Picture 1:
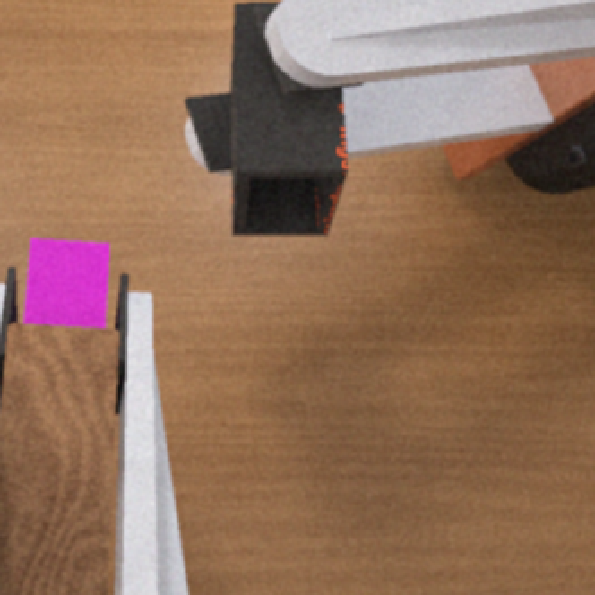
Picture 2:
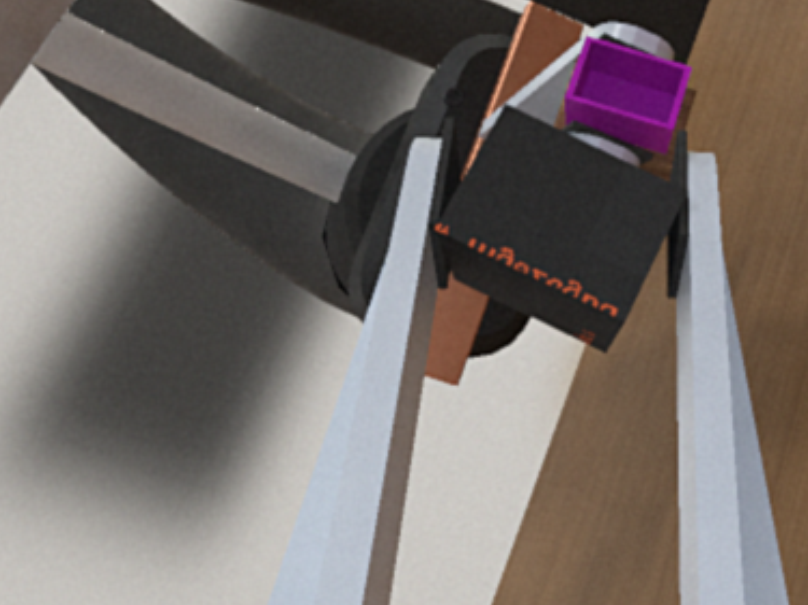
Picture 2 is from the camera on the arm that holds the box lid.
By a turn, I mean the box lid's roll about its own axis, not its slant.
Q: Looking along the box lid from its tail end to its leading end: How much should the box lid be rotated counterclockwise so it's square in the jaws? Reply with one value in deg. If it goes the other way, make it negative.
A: 23.2
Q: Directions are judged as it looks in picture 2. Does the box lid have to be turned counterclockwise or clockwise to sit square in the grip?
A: counterclockwise
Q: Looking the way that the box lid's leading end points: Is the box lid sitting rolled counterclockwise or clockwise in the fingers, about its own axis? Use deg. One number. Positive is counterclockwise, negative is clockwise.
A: -23.2
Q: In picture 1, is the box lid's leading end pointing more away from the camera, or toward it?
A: toward
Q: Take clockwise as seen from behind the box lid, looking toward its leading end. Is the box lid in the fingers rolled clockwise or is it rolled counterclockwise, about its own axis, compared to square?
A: clockwise
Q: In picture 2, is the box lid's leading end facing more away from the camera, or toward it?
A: away
